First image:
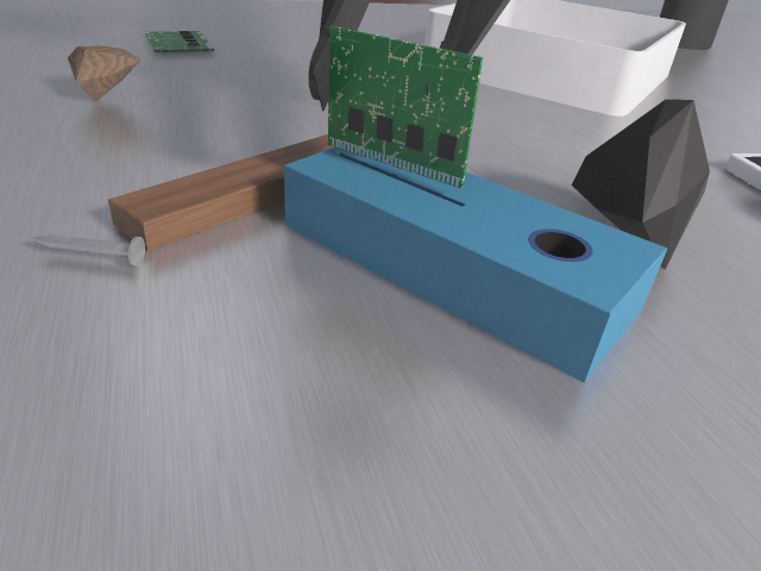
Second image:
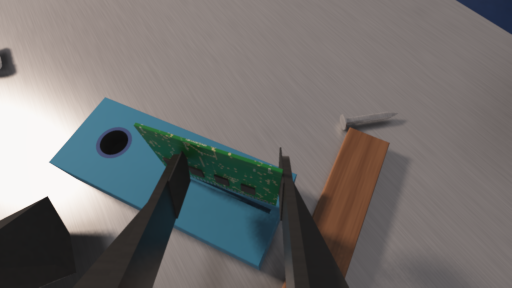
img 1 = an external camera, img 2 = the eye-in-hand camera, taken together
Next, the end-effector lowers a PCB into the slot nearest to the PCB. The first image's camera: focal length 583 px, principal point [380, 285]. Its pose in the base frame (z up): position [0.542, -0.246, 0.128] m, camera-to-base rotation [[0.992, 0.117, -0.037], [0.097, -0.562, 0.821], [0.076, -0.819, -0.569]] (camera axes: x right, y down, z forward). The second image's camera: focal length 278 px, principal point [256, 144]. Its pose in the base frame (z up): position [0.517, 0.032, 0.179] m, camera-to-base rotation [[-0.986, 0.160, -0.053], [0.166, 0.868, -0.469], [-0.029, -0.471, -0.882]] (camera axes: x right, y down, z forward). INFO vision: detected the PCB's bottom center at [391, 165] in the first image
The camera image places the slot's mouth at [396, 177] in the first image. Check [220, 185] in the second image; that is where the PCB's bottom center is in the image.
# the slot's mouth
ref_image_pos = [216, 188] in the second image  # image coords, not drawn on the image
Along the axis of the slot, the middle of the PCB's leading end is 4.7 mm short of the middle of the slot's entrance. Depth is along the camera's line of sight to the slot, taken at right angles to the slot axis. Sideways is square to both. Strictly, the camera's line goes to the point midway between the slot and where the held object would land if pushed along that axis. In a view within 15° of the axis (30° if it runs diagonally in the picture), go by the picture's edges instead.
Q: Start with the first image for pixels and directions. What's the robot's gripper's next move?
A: Twist the PCB 5° clockwise, as seen from its top. Move the PCB 2.5 mm right and 0.9 mm closer to the camera. Then guide it straight in.

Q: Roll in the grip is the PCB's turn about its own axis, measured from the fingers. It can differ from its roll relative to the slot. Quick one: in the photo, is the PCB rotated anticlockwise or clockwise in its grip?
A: It's rotated clockwise in its grip.

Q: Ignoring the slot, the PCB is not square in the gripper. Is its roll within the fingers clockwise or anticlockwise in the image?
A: Clockwise
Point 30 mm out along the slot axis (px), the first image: [403, 104]
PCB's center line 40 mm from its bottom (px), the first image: [399, 62]
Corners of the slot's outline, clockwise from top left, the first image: [336, 153], [340, 152], [465, 203], [461, 205]
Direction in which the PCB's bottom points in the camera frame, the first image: [-0.06, 0.83, 0.56]
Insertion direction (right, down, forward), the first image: [-0.08, 0.82, 0.57]
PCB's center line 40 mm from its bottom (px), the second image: [208, 154]
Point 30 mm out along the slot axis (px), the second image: [207, 167]
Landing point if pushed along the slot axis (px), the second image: [221, 188]
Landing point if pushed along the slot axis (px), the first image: [390, 175]

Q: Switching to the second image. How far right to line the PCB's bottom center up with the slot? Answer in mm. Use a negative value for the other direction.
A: -2.2
